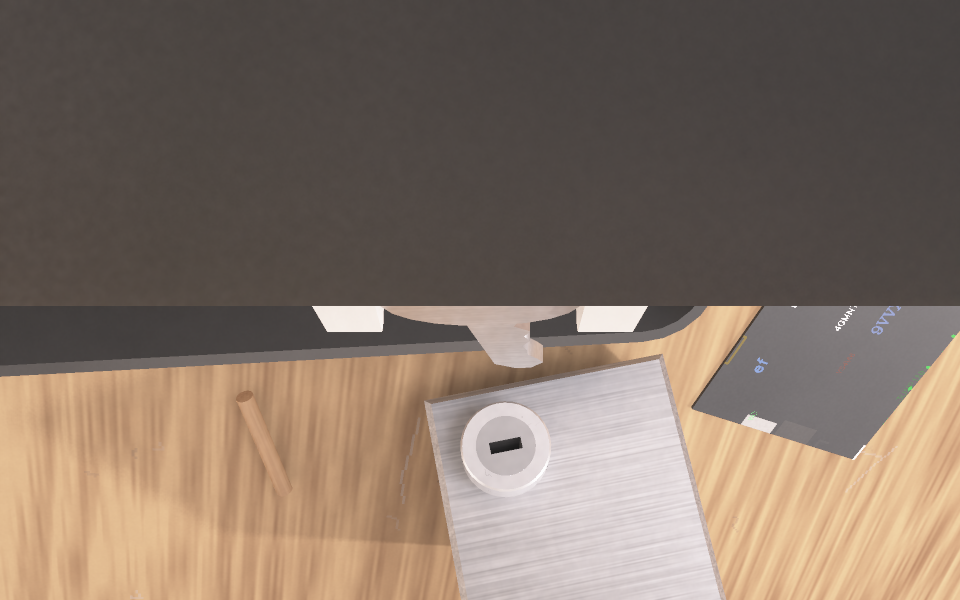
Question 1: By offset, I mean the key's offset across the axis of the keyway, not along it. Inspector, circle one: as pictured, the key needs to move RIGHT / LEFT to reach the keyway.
Left
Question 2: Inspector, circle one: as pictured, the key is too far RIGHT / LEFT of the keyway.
Right
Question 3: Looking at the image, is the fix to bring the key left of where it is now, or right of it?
The fix is to bring it left.
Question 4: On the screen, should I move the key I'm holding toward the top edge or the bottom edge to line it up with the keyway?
top
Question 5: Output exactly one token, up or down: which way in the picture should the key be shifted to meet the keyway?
up
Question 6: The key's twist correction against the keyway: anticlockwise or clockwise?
The twist correction is anticlockwise.
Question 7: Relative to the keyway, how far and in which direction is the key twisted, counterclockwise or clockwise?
It's twisted 11° clockwise.
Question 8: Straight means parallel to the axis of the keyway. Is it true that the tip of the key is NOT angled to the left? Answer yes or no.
yes
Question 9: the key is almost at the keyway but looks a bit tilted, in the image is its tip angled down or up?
its tip is angled up.
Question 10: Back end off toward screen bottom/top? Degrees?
Toward screen bottom, 2°
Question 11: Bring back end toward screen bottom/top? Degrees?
Toward screen top, 2°
